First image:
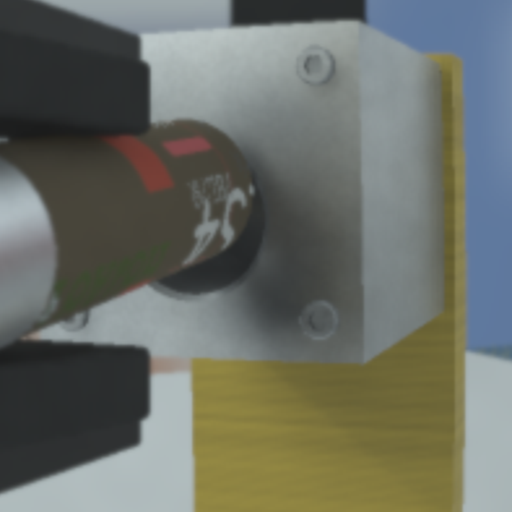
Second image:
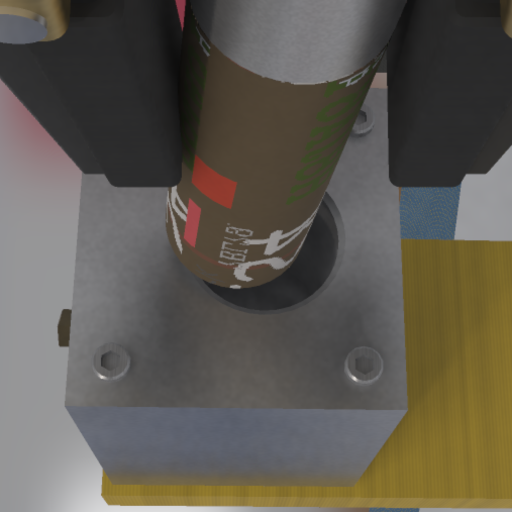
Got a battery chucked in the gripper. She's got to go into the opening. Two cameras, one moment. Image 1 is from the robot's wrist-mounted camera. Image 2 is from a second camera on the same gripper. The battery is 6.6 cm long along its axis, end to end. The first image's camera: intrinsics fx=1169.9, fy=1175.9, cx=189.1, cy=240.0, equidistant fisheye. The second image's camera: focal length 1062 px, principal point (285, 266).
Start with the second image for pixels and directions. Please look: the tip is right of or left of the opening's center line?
Left
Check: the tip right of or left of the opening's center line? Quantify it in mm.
3.8 mm left
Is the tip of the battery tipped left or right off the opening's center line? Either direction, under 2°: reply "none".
Left
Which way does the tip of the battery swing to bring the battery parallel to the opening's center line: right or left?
Right
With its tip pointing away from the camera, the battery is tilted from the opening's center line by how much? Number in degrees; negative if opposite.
0
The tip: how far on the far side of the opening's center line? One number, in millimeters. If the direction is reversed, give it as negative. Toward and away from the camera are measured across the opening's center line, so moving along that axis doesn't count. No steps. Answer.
0.5
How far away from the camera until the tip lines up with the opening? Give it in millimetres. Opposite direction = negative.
-0.5
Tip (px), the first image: (186, 190)
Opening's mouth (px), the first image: (190, 219)
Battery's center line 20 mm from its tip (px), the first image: (119, 208)
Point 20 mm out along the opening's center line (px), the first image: (125, 225)
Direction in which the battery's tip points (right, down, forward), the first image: [0.38, -0.14, 0.92]
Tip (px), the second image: (235, 223)
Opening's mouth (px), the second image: (264, 237)
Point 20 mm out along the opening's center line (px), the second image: (270, 171)
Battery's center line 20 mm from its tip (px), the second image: (253, 154)
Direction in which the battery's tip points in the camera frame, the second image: [-0.14, 0.35, 0.93]
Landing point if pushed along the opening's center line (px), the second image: (235, 231)
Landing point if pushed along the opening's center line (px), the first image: (195, 189)
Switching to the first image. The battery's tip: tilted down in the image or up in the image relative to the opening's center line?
Up
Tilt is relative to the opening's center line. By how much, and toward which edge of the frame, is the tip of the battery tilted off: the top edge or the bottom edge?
5° toward the top edge
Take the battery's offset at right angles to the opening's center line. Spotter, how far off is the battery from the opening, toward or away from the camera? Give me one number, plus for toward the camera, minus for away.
+0.9 mm
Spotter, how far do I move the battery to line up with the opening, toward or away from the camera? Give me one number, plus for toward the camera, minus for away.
-0.9 mm
